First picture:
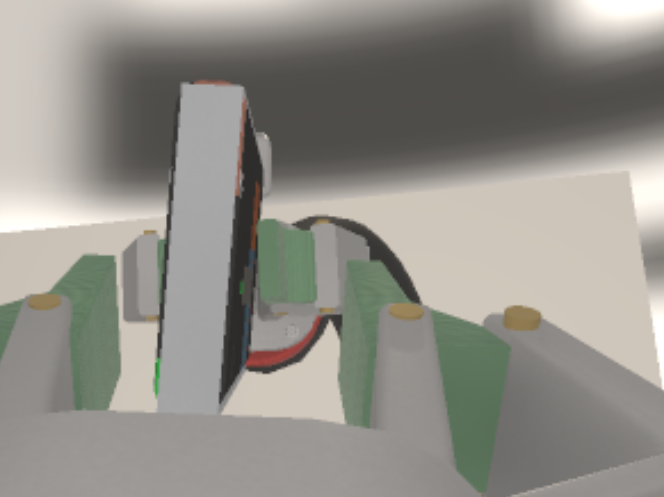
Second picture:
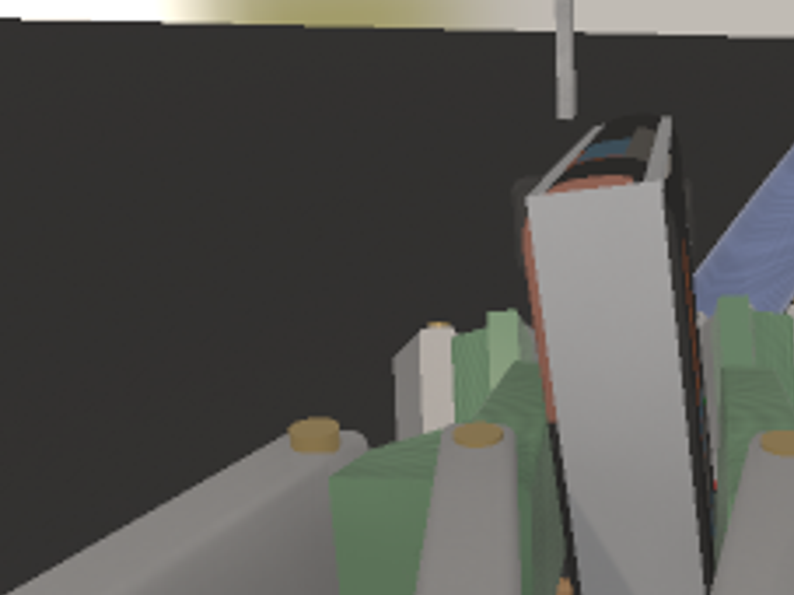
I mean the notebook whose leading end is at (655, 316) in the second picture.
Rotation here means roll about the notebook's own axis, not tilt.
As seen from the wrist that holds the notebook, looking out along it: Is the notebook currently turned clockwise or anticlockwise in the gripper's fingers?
Anticlockwise
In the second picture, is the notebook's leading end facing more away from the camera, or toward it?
Away
